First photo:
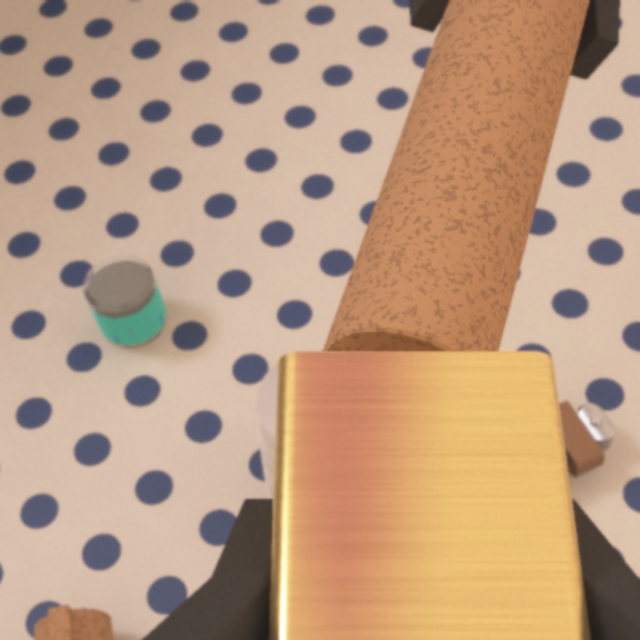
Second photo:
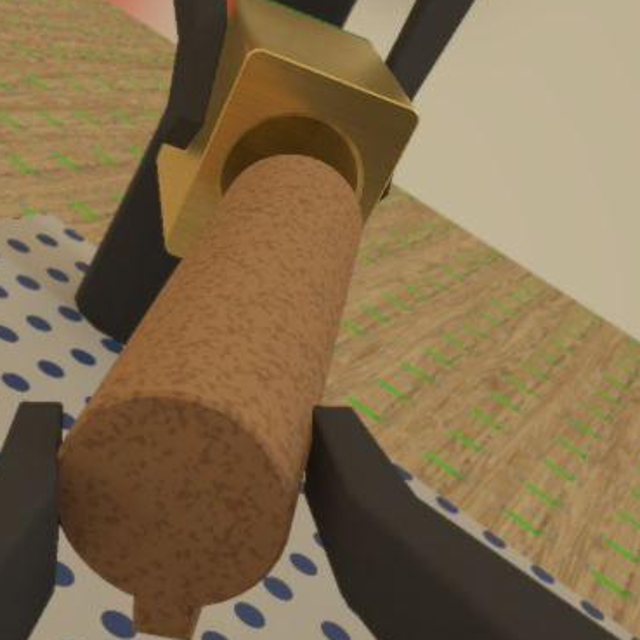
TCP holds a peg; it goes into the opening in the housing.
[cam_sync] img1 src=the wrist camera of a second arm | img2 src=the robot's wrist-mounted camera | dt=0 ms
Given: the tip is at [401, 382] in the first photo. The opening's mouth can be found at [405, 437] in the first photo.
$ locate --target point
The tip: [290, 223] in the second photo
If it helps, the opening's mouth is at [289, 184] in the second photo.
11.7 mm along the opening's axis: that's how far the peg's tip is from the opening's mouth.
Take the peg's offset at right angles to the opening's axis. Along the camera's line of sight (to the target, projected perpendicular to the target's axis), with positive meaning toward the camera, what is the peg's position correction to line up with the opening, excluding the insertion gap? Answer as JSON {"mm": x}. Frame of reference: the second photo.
{"mm": 2}
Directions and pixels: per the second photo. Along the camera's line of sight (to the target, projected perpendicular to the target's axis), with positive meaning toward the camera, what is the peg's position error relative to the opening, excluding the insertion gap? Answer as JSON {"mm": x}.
{"mm": -2}
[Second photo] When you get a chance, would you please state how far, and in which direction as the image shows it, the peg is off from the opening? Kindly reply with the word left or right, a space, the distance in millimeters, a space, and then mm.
left 2 mm
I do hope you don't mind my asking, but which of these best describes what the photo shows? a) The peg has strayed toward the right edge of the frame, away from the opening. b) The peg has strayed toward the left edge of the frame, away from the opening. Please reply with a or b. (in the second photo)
b
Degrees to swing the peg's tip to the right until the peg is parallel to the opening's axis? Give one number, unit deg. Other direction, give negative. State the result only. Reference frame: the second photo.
-11.5
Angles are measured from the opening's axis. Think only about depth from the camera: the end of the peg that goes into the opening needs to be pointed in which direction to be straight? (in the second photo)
Toward the camera
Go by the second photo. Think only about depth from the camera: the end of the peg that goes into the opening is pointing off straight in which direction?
Away from the camera
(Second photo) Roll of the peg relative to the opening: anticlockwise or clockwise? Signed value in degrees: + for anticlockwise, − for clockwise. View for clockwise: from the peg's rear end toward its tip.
+19.6
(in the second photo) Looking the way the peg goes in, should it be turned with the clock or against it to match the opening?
With it
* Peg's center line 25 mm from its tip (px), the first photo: [439, 260]
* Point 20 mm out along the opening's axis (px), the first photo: [401, 326]
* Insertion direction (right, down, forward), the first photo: [0.00, 0.86, -0.52]
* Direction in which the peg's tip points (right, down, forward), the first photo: [-0.28, 0.83, -0.48]
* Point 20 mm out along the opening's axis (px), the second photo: [304, 227]
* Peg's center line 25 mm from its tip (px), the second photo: [272, 266]
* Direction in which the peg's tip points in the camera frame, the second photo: [0.22, -0.37, 0.90]
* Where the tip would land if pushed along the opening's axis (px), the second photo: [282, 198]
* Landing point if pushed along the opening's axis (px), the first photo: [404, 448]
